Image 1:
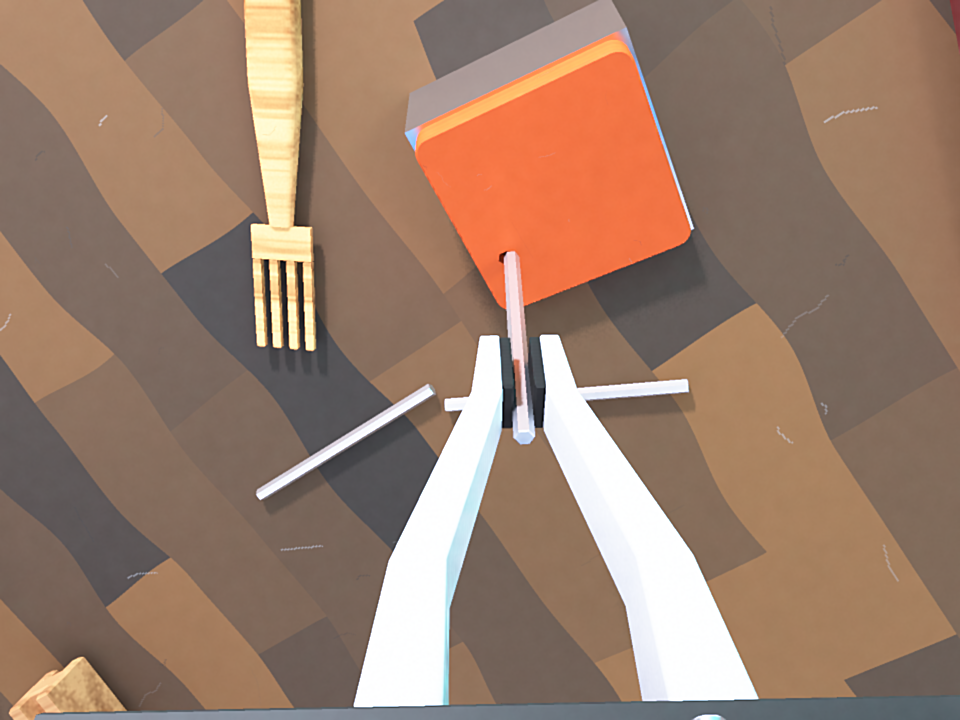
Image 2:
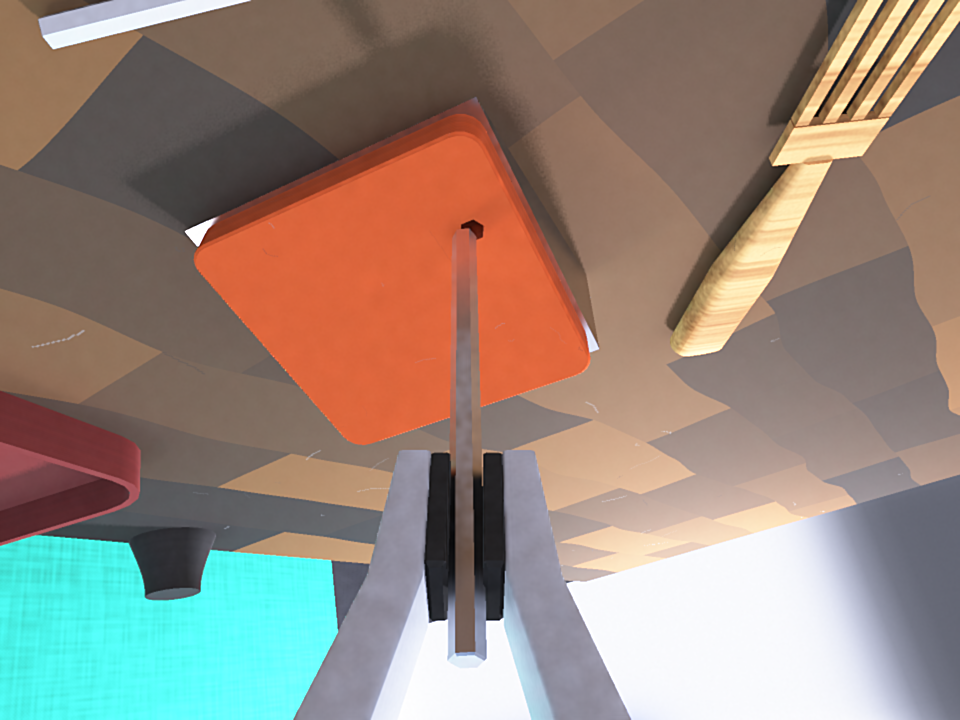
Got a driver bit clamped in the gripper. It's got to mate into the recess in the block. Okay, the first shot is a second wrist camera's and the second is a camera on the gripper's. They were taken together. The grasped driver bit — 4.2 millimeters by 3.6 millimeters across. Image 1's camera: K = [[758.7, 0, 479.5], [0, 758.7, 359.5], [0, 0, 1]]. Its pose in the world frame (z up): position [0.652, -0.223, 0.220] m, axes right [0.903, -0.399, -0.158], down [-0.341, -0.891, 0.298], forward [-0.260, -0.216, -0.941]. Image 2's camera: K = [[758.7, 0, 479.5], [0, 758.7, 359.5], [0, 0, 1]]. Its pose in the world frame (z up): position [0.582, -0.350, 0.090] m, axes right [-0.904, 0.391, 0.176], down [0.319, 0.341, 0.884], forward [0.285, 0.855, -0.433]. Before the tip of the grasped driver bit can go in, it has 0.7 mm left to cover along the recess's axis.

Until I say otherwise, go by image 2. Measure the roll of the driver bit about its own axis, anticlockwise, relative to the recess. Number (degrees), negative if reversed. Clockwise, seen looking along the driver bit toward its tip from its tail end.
-20

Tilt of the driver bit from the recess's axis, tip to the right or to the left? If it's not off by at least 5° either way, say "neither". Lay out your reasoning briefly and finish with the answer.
Tip at x=464, y=236
50 mm back along its center line: x=465, y=474
If it were straight, that would be at x=457, y=458
The difference has a component of 8.4 px to the right
At about 8.03 px/mm, that's 8.4 / 8.03 = 1.0 mm
Its tail end leans asin(1.0 / 50) = 1° that way, so its tip points to the left
Final answer: neither

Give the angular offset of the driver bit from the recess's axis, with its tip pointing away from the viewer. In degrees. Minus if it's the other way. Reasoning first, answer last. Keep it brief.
If it were straight, the driver bit would be seen about 33° from end-on
It's seen about 36° from end-on
Its tail end leans 36 - 33 = 3° away from the viewer, so its tip points toward the viewer
Final answer: -3

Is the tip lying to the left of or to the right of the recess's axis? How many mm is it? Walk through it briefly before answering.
Tip at x=464, y=236, recess at x=472, y=230
Gap along the axis ≈ 0.7 mm
Pushed straight in, it lands at x=464, y=234
Its miss has a component of 8.1 px to the left
Scale that way ≈ 5.8 px/mm
Offset = 8.1 / 5.8 = 1.4 mm
Final answer: Left, 1.4 mm

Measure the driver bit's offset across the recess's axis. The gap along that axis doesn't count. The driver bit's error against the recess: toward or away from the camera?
Away

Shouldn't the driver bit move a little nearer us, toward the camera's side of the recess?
Yes
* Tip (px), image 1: x=511, y=257
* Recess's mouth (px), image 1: x=506, y=258
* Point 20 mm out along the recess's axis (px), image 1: x=509, y=300
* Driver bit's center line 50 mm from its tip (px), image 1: x=519, y=365
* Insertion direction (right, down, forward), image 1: [-0.02, -0.64, 0.77]
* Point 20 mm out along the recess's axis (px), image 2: x=471, y=301
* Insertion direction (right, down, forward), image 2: [0.00, -0.67, 0.75]
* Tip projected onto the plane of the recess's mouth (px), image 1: x=511, y=255

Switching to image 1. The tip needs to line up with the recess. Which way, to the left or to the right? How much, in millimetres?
Left, 1.5 mm

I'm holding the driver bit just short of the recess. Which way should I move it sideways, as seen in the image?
Left.
